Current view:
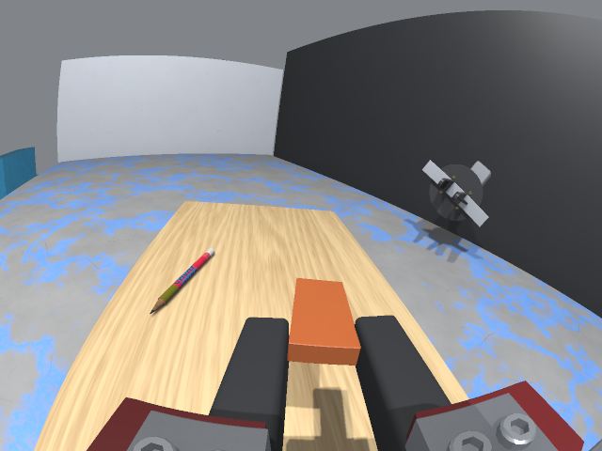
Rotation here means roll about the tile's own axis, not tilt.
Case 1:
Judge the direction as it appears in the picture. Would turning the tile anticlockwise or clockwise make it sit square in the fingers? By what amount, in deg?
anticlockwise, 6 degrees

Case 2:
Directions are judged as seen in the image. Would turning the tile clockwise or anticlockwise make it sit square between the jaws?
anticlockwise

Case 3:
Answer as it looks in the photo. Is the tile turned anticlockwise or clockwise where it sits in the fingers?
clockwise
